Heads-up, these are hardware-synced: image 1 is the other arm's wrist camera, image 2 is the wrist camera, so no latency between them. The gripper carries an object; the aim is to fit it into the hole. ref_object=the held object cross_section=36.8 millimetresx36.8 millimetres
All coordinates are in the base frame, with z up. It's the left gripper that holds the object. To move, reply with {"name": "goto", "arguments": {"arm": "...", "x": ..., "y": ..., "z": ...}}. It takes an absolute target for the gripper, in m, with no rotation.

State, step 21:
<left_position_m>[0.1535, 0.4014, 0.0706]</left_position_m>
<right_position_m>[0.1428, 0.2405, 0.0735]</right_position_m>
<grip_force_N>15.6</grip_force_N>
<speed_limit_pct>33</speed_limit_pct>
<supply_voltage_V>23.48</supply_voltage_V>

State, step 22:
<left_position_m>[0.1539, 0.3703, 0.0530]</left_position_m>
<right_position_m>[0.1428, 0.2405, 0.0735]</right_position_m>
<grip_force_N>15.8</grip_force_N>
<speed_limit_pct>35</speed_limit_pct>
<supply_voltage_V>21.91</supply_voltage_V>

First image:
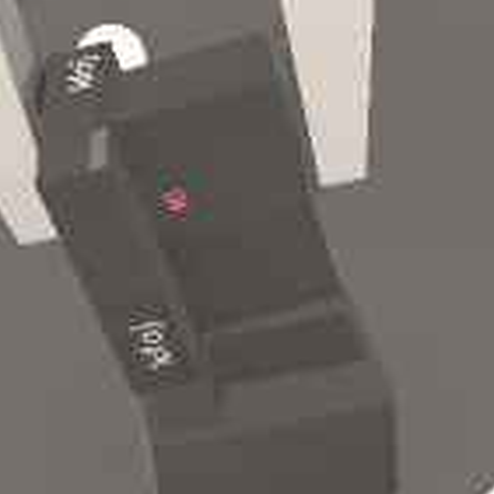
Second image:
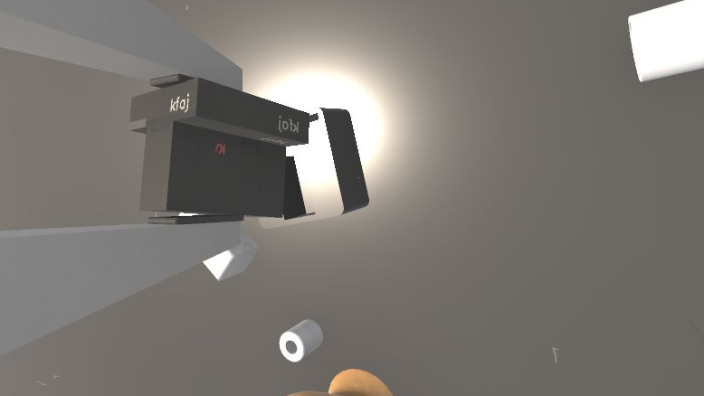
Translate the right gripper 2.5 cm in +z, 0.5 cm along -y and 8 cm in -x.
{"name": "goto", "arguments": {"arm": "right", "x": 0.0628, "y": 0.2355, "z": 0.0985}}
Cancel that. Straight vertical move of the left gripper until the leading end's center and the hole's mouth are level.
{"name": "goto", "arguments": {"arm": "left", "x": 0.1539, "y": 0.3703, "z": 0.0408}}
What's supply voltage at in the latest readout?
21.91 V
